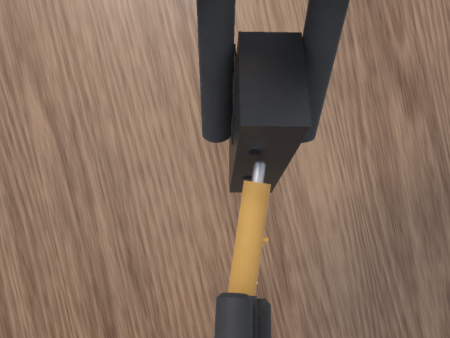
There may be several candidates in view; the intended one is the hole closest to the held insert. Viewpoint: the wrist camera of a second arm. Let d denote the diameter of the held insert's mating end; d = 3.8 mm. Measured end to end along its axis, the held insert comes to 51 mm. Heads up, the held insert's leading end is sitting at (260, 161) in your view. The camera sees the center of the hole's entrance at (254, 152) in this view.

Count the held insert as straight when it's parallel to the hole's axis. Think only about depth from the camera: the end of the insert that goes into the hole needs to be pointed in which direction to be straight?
Away from the camera
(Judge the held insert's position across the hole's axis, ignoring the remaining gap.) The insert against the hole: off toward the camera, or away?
away
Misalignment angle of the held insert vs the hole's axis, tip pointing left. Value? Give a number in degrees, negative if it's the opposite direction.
-10.3
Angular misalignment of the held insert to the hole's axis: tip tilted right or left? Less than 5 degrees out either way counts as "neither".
Right
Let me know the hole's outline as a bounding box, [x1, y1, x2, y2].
[247, 149, 262, 154]
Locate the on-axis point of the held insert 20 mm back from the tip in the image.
(251, 225)
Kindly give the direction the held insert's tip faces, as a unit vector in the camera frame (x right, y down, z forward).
[0.15, -0.99, 0.05]
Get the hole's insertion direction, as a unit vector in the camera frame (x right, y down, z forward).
[0.01, -0.93, 0.36]
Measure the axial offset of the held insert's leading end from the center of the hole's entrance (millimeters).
1
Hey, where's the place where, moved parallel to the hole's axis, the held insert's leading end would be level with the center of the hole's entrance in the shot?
(260, 157)
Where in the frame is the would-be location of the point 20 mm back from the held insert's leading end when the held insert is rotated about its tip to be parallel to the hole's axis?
(263, 225)
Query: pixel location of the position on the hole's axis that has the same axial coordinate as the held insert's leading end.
(255, 156)
